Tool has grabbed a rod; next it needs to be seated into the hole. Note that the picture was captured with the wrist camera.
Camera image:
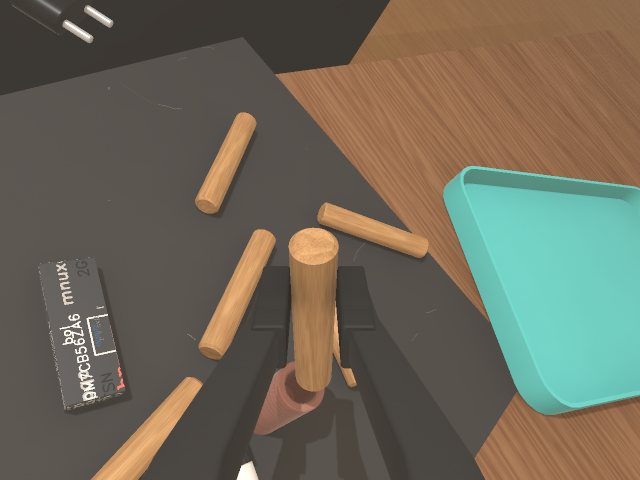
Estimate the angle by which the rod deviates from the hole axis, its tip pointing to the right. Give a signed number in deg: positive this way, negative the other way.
25

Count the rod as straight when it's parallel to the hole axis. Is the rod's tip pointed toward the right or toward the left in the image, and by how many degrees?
Toward the right, 25°

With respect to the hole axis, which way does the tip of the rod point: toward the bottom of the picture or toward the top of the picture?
down

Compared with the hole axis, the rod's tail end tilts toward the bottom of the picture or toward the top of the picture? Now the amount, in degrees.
up, 10 degrees

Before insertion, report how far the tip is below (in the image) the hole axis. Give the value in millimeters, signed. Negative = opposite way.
1.0
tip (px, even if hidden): (313, 376)
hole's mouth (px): (302, 385)
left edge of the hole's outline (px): (285, 383)
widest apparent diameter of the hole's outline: 36 px
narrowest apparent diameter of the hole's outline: 31 px
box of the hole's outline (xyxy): [286, 367, 317, 403]
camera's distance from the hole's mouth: 20.0 cm
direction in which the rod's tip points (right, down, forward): [0.00, 0.67, 0.74]
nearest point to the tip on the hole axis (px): (318, 374)
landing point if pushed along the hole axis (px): (297, 387)
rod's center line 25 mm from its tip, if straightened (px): (347, 353)
